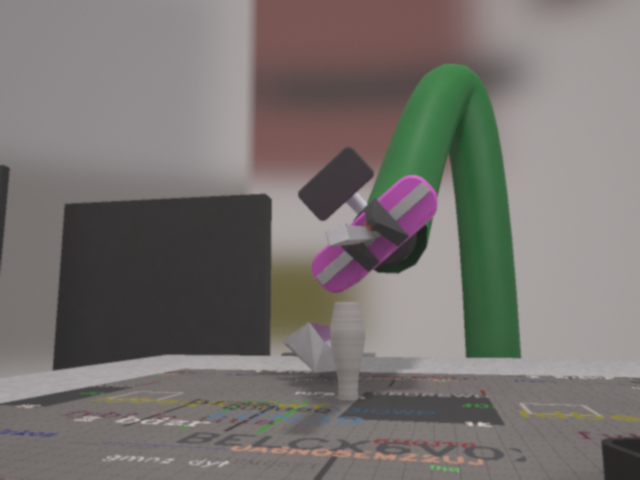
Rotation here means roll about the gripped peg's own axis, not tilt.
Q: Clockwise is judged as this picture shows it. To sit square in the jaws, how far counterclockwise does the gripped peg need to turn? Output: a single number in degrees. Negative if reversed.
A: 23.3

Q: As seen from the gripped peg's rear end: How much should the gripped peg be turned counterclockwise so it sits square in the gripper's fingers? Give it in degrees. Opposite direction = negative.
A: -23.3

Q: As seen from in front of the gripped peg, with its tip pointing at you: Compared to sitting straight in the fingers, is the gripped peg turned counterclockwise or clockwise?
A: Clockwise
